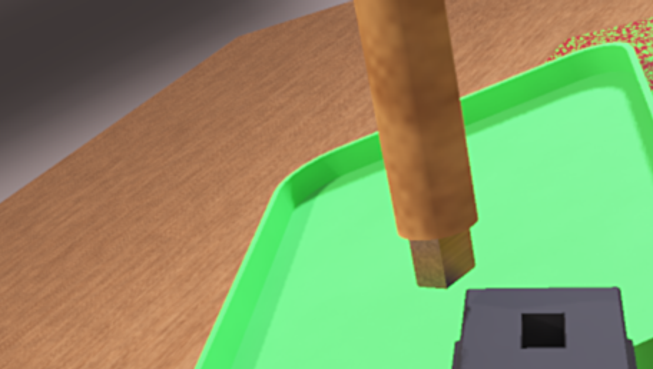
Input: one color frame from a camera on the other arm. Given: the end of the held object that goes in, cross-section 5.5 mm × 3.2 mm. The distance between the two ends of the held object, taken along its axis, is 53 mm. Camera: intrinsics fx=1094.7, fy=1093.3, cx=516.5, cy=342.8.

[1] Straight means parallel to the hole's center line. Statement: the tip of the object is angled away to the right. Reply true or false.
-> true
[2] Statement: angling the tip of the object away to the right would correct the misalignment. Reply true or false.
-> false
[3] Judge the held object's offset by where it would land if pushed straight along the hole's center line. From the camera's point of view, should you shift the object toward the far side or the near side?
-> The near side
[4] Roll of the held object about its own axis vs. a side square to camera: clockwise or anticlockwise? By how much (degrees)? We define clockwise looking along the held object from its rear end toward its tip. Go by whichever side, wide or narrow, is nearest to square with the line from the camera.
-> 34 deg clockwise
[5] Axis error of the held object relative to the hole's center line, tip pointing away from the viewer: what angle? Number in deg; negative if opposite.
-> -6
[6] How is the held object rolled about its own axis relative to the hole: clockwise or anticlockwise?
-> clockwise
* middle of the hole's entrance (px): [543, 330]
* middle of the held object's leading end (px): [447, 277]
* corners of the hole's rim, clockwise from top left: [521, 313], [565, 312], [566, 348], [520, 348]
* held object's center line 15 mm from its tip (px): [420, 119]
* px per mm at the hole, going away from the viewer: 5.6
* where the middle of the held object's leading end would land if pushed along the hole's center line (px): [448, 298]
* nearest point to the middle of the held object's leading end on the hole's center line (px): [543, 308]
